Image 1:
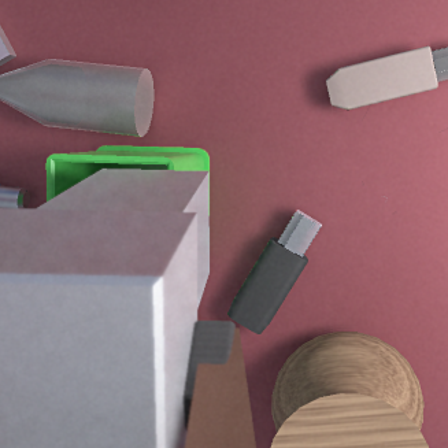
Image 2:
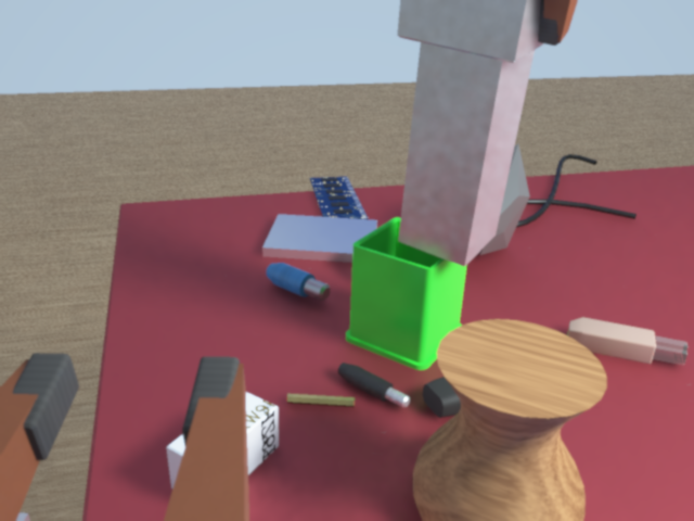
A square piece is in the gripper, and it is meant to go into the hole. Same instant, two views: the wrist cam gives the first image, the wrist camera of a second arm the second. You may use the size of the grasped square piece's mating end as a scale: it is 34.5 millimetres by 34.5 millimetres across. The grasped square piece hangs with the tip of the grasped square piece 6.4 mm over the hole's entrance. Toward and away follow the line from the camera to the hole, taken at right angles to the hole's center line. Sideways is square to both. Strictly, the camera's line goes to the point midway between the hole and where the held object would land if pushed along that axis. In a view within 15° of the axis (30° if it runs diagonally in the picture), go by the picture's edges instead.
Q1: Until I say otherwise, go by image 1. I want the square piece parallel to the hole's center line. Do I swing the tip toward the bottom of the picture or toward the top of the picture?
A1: down

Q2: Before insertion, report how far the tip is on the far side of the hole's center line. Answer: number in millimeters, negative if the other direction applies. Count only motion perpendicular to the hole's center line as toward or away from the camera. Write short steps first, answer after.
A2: Image 1: tip at (156, 221), hole at (109, 220)
Image 2: tip at (447, 238), hole at (412, 241)
Let g be the gap along the axis, d the offset away from image 1's camera, and s the offset downward in image 1
s ≈ 6.5 mm
In image 1 it looks -13.9 mm out along the axis: 0.34 g + 0.94 d - 0.04 s = -13.9
In image 2 it looks 2.9 mm out along the axis: 0.91 g + 0.02 d - 0.42 s = 2.9
Solving: g = 6.6 mm, d = -16.9 mm
Answer: -16.9

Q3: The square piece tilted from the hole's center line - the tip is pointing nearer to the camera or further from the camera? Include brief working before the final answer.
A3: Tip at (156, 221)
50 mm back along its center line: (123, 265)
If it were straight, that would be at (106, 246)
The difference has a component of 7.6 px nearer to the camera
At about 3.73 px/mm, that's 7.6 / 3.73 = 2.0 mm
Its rear end leans asin(2.0 / 50) = 2° that way, so its tip points further from the camera
Answer: further
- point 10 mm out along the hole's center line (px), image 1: (99, 224)
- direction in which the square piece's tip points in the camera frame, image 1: [0.00, -0.23, 0.97]
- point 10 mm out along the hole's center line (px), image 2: (413, 222)
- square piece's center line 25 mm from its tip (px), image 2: (455, 191)
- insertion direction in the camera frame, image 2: [-0.02, 0.89, 0.46]
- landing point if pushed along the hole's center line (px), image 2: (446, 250)
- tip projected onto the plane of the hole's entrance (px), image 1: (161, 219)
